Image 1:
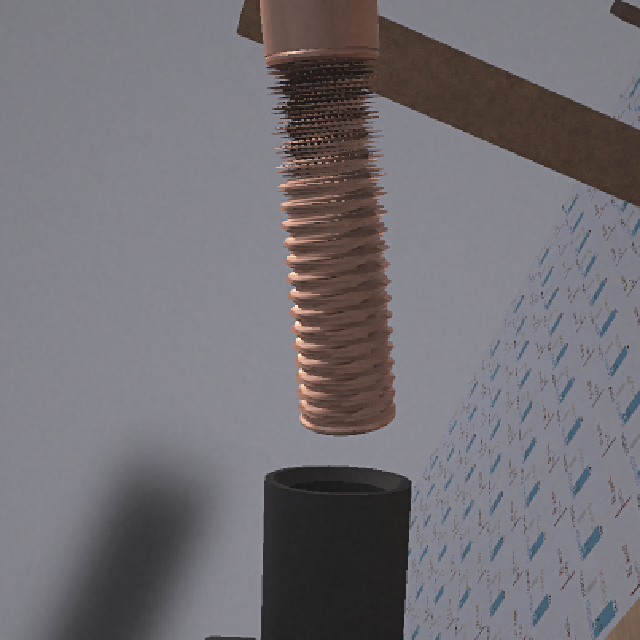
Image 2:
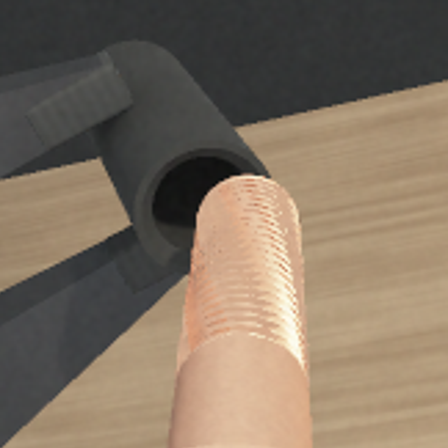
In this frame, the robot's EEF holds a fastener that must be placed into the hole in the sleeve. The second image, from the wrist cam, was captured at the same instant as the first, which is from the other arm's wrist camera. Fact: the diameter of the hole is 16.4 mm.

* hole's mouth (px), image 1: (338, 479)
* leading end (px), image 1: (348, 418)
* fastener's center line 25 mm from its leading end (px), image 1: (336, 262)
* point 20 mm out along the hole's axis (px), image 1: (343, 351)
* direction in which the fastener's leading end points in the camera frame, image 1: [0.06, 0.92, 0.39]
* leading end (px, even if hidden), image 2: (248, 220)
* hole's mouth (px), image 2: (205, 209)
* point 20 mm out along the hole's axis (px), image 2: (236, 257)
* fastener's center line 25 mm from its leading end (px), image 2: (245, 290)
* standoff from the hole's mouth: 9 mm
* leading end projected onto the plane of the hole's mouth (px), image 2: (233, 200)
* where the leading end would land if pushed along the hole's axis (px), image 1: (345, 474)

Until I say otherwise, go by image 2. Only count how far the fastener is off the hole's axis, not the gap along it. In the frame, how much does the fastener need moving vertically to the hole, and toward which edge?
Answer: 1 mm, toward the bottom edge

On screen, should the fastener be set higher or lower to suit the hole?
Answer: lower

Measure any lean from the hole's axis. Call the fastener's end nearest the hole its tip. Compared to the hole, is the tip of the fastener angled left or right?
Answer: Right.

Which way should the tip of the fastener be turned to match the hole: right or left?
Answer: Left

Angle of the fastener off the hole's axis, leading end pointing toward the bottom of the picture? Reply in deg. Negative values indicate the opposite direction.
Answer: -1

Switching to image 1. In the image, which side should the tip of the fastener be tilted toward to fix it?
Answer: Left

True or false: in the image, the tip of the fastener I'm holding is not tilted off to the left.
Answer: True
